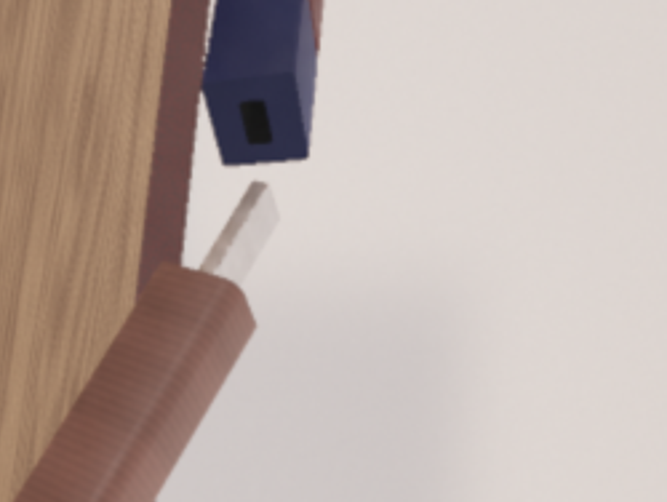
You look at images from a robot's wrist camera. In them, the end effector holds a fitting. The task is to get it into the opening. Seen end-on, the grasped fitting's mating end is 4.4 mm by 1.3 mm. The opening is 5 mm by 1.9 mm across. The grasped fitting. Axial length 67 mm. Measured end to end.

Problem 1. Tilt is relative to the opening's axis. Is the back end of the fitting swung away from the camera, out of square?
Yes
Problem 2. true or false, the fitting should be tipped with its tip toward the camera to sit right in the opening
false
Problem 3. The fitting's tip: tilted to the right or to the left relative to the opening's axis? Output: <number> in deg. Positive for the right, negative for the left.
21
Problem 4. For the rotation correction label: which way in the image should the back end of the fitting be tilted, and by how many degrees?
Right, 21°
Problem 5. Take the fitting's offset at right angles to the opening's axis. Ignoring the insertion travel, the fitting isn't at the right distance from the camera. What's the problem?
It's too close to the camera.
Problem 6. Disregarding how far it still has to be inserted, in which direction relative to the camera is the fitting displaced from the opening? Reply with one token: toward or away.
toward
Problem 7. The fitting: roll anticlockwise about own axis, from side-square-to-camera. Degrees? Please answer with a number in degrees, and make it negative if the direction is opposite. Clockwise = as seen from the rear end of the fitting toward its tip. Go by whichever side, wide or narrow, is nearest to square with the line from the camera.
28
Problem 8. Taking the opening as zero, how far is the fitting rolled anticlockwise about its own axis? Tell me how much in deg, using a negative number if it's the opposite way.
3
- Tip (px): [267, 199]
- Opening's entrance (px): [256, 122]
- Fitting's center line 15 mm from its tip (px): [164, 368]
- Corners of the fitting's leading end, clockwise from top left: [252, 178], [269, 182], [281, 219], [264, 215]
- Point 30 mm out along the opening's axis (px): [210, 476]
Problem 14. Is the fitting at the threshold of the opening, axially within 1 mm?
No
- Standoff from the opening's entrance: 8.5 mm
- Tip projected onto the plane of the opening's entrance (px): [277, 110]
